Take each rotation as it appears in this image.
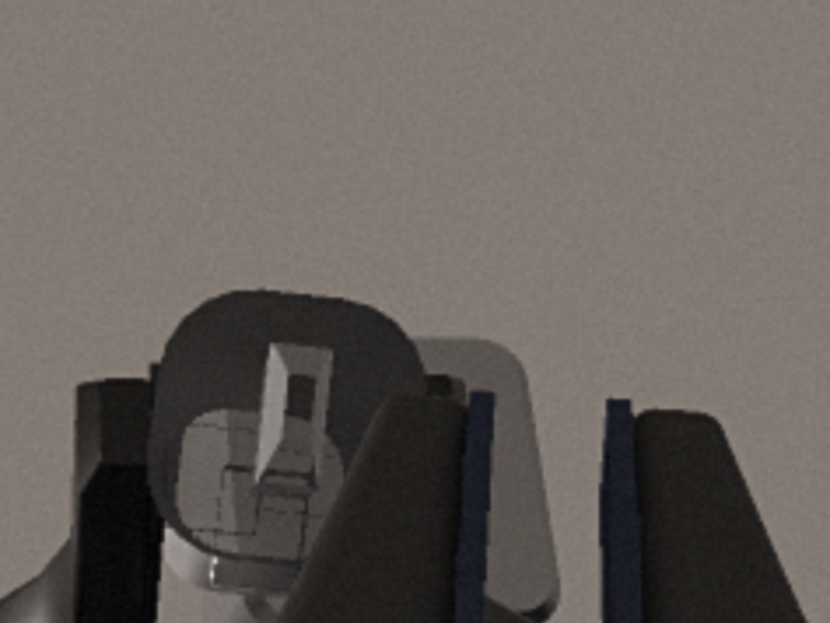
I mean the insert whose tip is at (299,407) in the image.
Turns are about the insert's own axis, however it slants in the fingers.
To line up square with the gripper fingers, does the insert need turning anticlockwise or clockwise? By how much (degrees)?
8 deg anticlockwise
